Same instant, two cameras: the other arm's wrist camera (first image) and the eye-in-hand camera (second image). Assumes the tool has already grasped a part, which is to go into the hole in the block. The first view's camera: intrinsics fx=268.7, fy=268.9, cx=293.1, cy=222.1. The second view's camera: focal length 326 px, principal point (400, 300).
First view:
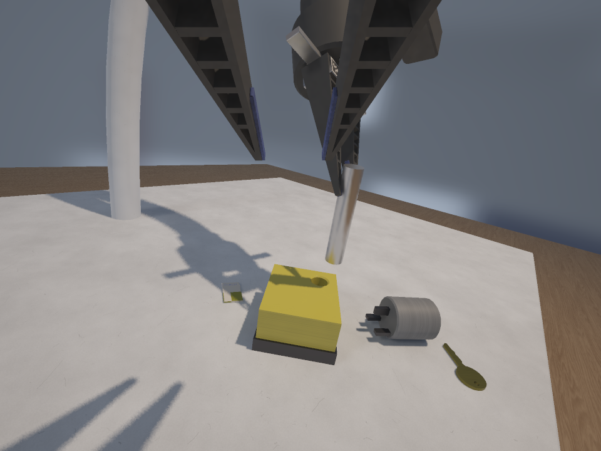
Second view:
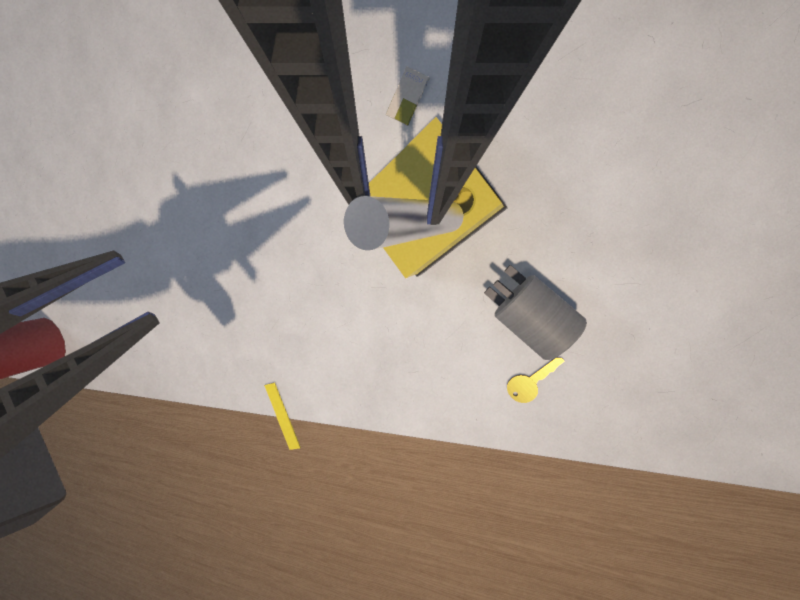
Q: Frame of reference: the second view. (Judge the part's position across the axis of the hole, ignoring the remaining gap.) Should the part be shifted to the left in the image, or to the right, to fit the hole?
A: It should be shifted to the right.
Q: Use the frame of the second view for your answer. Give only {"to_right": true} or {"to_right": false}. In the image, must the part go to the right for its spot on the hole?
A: {"to_right": true}
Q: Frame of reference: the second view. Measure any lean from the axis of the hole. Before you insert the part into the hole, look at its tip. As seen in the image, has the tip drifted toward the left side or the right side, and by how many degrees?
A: The right side, 6 degrees
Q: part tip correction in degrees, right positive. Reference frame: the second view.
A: -6
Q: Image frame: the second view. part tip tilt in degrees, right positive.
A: 6
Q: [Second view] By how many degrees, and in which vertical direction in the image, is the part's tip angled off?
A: 4° up
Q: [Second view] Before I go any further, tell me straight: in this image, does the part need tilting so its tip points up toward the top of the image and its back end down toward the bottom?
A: No
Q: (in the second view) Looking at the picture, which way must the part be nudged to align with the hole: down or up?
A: Up
